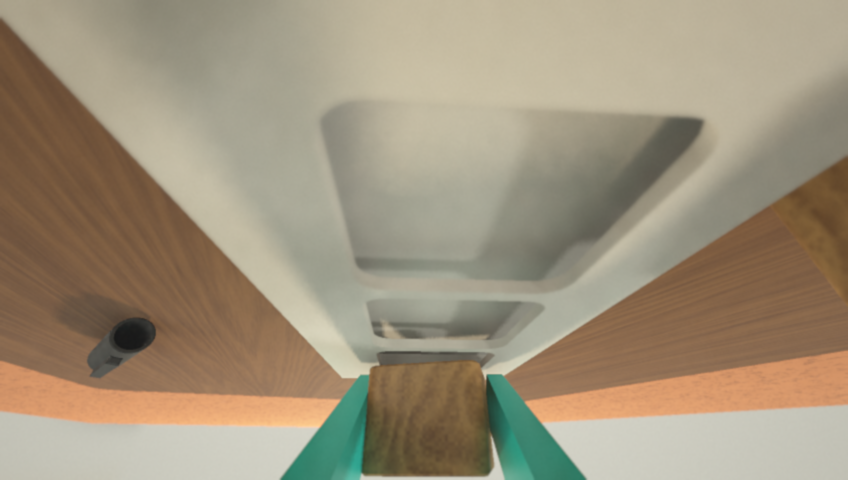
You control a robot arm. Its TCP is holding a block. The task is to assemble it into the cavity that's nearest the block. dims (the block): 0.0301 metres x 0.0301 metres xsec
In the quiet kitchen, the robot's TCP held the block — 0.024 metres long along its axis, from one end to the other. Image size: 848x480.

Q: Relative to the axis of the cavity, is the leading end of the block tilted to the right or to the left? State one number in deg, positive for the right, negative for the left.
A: -1

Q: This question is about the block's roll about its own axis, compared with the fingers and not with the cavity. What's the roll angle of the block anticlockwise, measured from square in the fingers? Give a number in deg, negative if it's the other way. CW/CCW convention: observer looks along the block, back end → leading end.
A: 12

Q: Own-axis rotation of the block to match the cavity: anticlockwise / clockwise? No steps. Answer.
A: clockwise

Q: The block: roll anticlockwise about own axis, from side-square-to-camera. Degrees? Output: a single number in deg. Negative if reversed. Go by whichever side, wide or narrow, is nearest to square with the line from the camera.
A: 12

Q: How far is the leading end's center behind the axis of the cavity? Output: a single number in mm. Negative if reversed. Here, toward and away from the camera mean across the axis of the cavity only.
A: 2.1
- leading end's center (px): (431, 372)
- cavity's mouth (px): (432, 364)
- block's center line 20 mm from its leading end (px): (433, 453)
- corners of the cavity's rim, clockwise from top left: (375, 350), (498, 352), (474, 374), (381, 373)
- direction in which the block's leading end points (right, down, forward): [-0.01, -0.84, 0.55]
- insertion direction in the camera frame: [0.00, -0.84, 0.54]
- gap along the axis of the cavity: 2.0 mm
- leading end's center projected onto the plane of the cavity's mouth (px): (431, 365)
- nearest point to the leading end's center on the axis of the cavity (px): (432, 371)
